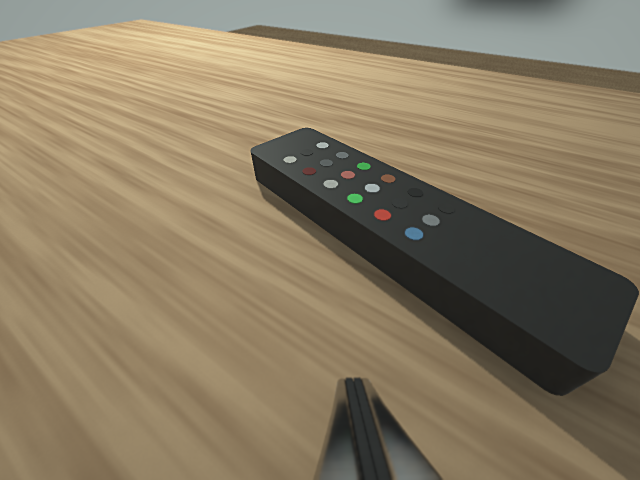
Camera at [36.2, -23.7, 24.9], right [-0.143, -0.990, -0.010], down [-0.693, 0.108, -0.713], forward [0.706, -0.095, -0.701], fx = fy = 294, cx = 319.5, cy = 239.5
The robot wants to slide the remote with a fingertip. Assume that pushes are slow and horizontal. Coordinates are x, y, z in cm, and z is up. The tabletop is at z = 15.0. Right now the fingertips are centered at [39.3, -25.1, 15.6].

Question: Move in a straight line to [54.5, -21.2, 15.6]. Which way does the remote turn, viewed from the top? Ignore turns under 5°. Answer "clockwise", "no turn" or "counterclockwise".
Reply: no turn

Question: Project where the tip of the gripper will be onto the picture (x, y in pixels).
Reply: [243, 151]

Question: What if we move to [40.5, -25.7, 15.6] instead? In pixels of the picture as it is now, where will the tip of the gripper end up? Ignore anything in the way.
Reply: [363, 346]

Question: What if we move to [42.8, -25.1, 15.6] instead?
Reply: [332, 291]

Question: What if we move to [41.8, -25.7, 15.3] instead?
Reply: [352, 316]

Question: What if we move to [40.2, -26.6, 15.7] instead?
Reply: [393, 347]

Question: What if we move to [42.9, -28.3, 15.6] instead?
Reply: [412, 278]
